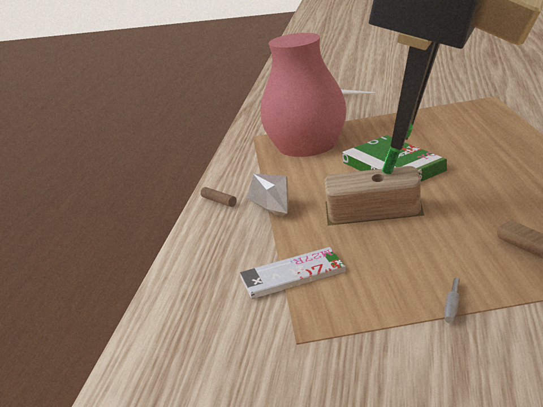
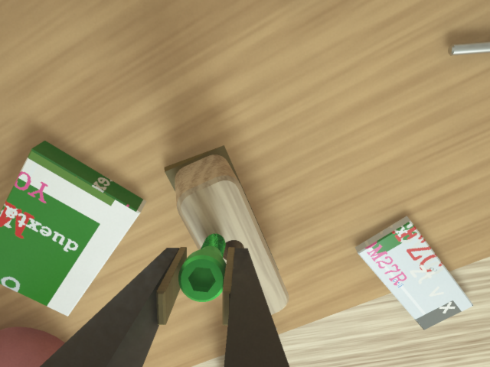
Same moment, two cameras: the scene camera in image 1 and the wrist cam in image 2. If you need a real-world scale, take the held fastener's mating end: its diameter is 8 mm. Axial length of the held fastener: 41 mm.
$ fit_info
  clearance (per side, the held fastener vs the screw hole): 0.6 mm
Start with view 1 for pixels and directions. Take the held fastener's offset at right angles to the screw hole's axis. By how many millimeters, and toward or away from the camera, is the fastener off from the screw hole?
5 mm away from the camera.
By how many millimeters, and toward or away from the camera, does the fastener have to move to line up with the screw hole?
5 mm toward the camera.
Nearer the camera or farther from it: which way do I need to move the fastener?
Nearer the camera.
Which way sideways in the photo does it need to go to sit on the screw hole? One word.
left
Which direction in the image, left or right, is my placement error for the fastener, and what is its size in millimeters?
Right, 7 mm
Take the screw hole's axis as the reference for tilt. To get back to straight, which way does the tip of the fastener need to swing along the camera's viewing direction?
Away from the camera
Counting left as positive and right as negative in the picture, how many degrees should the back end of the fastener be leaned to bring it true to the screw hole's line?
20°
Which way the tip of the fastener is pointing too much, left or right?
It points too much to the left.
